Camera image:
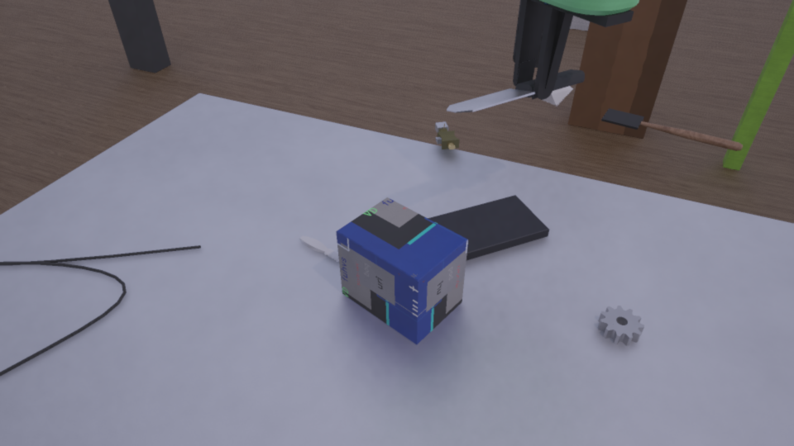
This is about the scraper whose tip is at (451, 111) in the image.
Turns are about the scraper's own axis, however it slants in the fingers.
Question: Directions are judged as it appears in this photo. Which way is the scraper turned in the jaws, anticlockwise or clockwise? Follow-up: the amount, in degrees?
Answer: Anticlockwise, 16°
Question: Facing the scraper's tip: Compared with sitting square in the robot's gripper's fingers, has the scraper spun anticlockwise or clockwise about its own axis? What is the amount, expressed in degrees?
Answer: Anticlockwise, 16°
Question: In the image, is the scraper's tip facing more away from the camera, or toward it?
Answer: Toward
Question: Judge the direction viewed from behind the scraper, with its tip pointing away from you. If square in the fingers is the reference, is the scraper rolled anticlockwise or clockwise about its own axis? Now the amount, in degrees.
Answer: Clockwise, 16°
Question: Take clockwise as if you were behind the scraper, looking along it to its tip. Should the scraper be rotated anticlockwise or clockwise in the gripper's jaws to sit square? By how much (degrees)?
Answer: Anticlockwise, 16°
